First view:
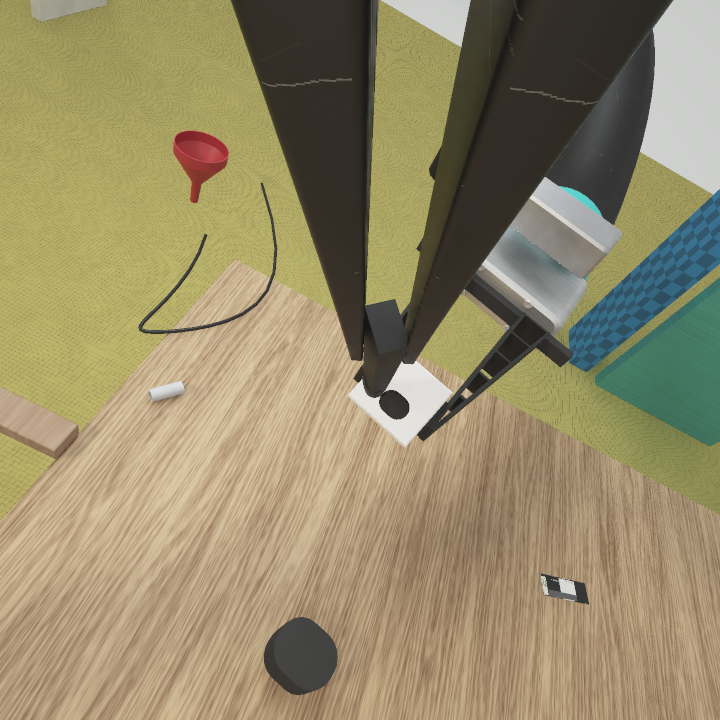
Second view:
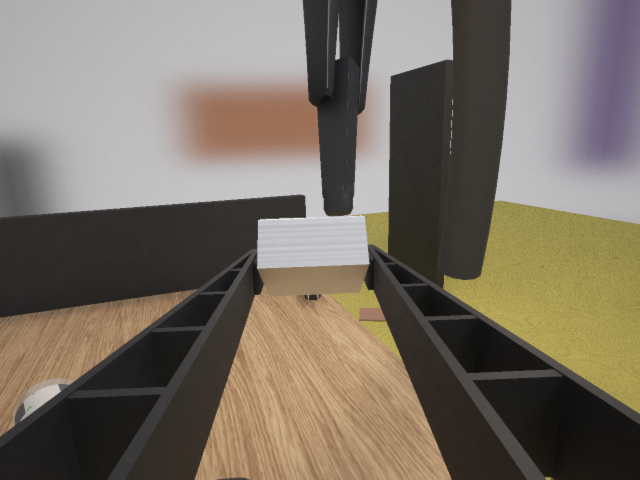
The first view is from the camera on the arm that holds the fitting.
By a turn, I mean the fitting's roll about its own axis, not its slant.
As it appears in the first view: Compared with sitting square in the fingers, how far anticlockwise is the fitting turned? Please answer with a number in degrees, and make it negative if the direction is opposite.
19
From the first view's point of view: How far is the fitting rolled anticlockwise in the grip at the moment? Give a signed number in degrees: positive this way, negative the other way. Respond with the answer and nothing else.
19
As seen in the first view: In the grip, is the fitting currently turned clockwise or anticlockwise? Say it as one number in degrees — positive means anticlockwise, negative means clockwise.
19
